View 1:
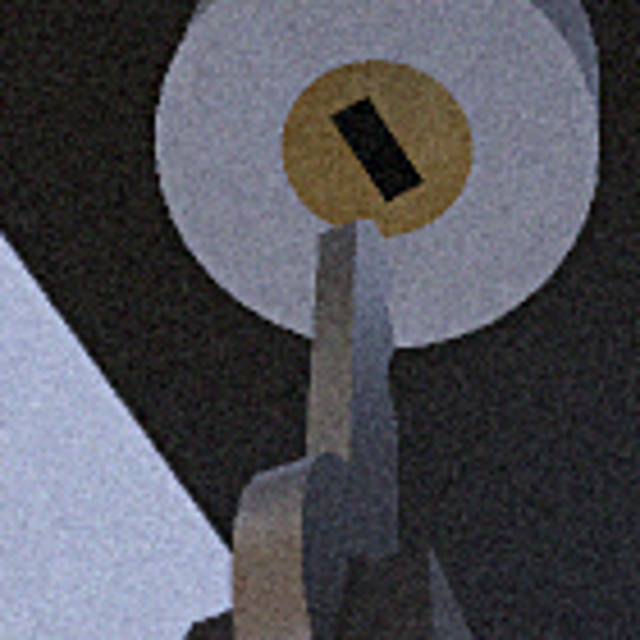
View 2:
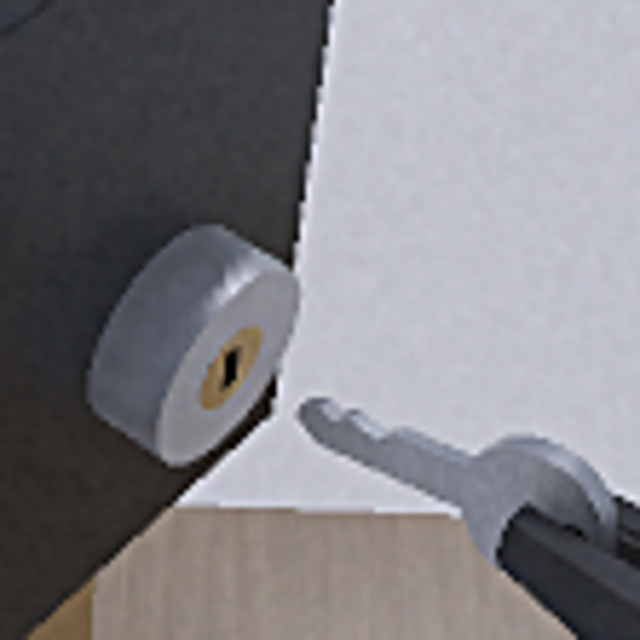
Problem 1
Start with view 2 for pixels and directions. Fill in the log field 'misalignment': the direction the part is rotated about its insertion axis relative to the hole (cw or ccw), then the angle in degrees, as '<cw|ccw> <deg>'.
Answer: cw 9
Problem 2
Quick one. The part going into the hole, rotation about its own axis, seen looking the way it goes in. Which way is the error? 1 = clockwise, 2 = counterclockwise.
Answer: 1
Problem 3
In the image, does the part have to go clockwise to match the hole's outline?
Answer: No.
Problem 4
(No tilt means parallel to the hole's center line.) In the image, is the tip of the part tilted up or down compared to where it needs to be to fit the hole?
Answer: down
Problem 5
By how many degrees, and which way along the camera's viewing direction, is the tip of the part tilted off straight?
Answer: 8° away from the camera
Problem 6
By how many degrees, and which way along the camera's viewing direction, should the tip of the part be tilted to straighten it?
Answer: 8° toward the camera
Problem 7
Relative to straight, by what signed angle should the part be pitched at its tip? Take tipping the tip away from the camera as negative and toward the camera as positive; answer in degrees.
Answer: +8°
